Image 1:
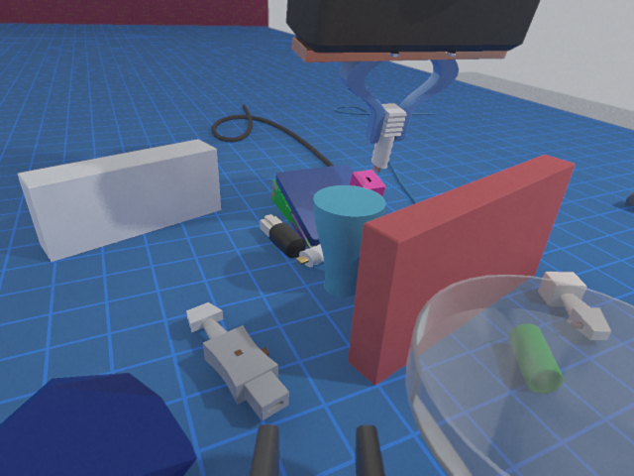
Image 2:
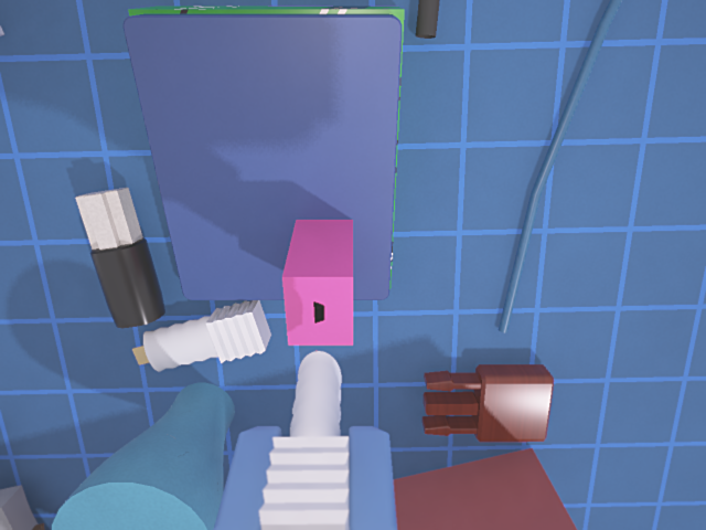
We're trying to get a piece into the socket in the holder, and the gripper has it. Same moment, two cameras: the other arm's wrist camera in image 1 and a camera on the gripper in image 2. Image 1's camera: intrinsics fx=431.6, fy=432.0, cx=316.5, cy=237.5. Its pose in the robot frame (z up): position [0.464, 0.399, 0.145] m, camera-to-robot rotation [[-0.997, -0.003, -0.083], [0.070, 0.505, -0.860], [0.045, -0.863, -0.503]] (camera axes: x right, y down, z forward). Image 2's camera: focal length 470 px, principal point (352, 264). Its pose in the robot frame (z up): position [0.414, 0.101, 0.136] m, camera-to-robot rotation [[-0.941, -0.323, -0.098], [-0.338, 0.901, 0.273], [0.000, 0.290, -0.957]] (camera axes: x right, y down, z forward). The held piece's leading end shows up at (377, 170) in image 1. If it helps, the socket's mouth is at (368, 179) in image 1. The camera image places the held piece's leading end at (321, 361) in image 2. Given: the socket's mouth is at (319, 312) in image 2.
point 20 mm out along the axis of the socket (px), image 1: (376, 153)
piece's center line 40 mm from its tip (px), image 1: (392, 109)
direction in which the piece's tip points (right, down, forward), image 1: [-0.12, 0.77, 0.63]
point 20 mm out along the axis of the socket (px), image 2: (312, 376)
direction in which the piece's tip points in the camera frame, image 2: [-0.01, -0.45, 0.89]
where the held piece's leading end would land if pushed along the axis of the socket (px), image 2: (323, 330)
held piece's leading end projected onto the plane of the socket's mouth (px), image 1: (373, 183)

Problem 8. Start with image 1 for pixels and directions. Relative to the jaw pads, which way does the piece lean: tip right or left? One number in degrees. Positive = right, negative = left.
0

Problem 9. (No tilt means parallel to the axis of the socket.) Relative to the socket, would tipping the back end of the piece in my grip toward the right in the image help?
Yes

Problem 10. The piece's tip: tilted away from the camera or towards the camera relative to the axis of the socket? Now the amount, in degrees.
towards, 4 degrees

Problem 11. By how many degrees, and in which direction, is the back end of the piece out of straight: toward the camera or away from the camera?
4°, away from the camera

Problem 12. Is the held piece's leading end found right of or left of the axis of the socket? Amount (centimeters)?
right, 0.37 cm

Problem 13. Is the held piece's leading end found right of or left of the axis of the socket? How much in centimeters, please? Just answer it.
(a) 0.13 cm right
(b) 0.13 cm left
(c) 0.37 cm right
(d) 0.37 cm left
c

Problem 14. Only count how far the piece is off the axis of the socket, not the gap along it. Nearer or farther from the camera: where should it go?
farther

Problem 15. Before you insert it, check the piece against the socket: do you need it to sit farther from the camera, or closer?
Farther
